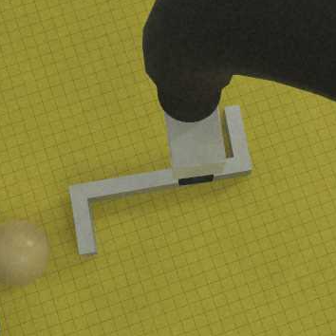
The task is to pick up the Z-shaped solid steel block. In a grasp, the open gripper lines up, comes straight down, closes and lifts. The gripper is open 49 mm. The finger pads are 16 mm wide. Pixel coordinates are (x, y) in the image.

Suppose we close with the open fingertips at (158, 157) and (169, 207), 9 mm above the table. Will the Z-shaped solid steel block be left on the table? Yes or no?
No
